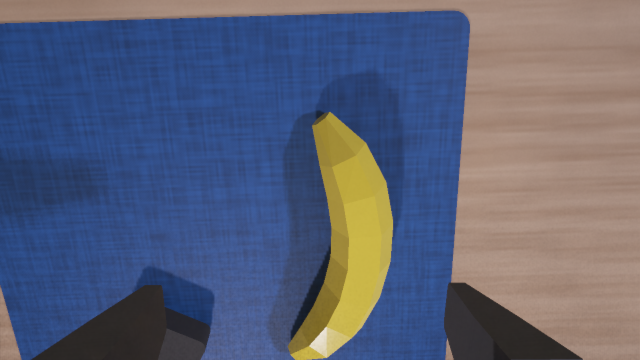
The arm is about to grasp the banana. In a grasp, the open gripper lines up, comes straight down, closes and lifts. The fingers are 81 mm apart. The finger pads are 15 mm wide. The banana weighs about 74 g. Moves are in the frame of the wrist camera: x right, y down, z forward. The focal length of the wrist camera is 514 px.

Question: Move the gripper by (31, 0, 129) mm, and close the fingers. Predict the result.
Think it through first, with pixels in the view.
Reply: Open fingertips: (294, 247) and (444, 246)
Their height above the table: 9 mm
Way in: clear.
The fingers overlap it by 19 mm from their tips.
Width at the pads: 32 mm
Once gripped, the pads press on it about 5° from head-on.
Weight: about 74 g
Center of mass: (347, 256), 7 mm horizontally from the middle of where it's gripped
The pads can hold that.
Answer: It's held firmly, and lifts cleanly.

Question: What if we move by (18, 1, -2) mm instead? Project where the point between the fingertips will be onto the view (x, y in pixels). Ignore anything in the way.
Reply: (367, 309)

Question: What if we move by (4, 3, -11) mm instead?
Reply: (321, 327)

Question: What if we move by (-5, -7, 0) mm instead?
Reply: (289, 282)
